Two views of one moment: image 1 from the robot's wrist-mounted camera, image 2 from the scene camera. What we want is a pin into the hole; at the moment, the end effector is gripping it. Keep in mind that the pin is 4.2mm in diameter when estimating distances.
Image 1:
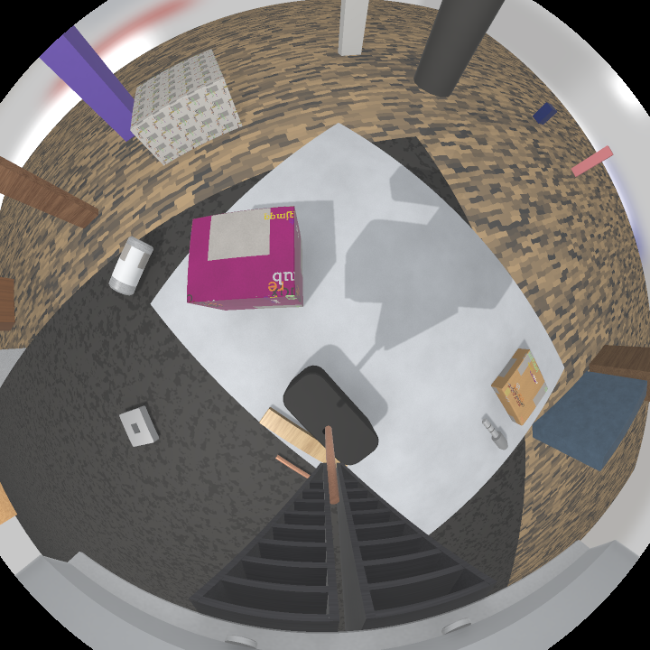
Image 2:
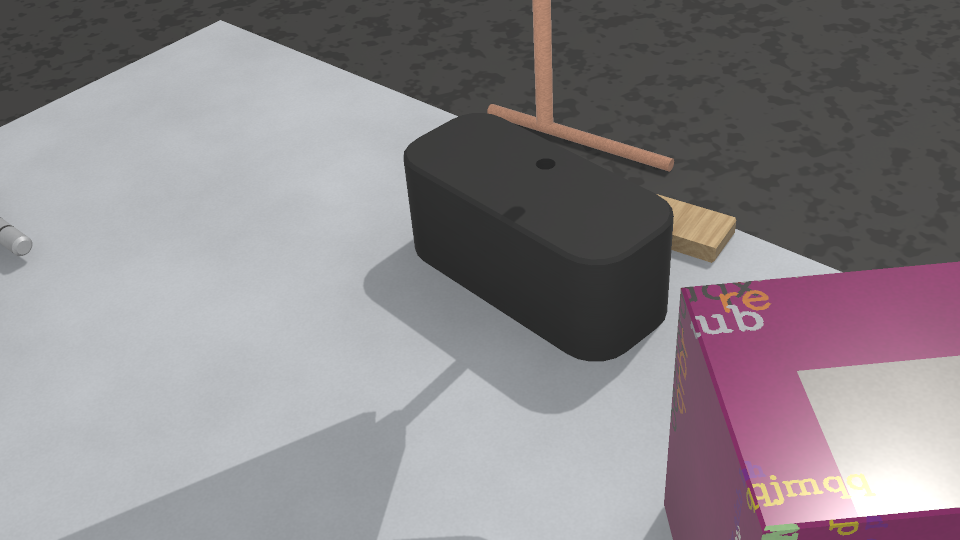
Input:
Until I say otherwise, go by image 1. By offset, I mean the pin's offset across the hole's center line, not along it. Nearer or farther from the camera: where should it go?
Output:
farther
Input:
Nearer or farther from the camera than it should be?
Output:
nearer
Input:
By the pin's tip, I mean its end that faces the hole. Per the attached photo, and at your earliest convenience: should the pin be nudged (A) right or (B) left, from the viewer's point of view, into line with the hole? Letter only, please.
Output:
B
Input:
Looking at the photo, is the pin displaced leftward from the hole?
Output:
No
